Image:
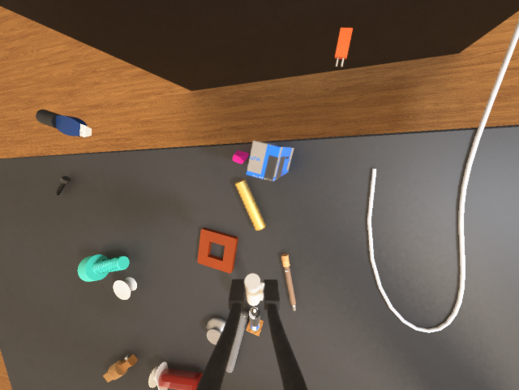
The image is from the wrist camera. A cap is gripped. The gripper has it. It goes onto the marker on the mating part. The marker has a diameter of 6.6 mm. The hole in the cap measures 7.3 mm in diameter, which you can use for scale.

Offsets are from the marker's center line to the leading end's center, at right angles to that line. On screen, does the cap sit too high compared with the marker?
No

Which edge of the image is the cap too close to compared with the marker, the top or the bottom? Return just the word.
bottom

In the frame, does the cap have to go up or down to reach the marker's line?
It has to go up in the frame.
